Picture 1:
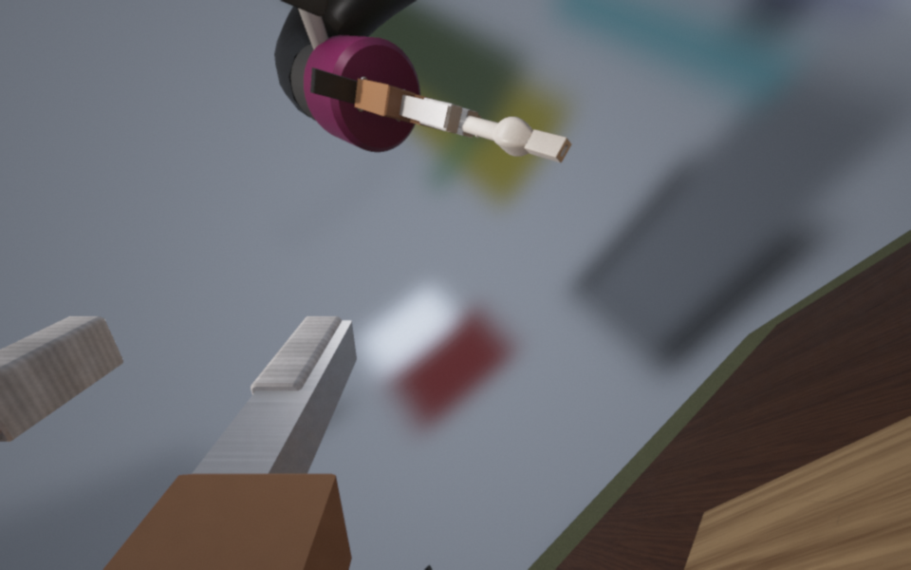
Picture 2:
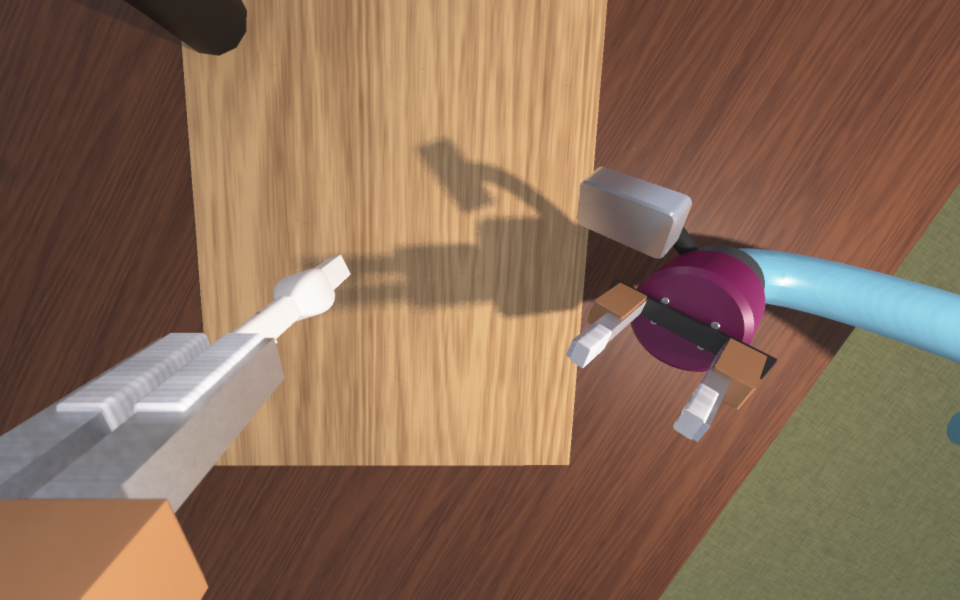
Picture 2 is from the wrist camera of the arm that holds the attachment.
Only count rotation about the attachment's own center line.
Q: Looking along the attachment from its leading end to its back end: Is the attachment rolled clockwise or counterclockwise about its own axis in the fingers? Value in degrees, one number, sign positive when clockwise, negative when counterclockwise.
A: 19
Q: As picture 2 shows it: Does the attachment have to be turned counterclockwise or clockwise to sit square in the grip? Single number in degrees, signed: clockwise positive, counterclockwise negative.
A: 19
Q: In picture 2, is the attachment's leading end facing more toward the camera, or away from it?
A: away
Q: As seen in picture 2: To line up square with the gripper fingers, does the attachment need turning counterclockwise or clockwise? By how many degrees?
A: 19° clockwise
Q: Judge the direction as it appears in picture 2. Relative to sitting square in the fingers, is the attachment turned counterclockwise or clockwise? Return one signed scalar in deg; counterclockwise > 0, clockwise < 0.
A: 19
